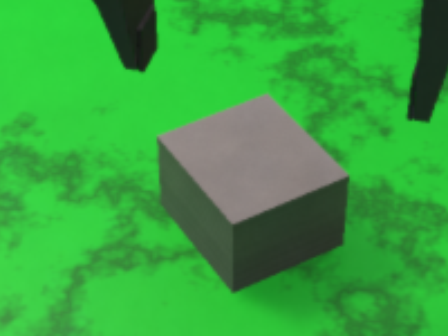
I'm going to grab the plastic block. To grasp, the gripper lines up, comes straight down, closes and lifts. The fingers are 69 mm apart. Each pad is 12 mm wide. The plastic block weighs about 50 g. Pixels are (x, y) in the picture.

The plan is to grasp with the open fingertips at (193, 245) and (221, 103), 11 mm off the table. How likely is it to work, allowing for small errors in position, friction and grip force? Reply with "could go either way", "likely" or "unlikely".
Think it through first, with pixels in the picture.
Way in: a finger hits the plastic block at (215, 204).
Answer: unlikely
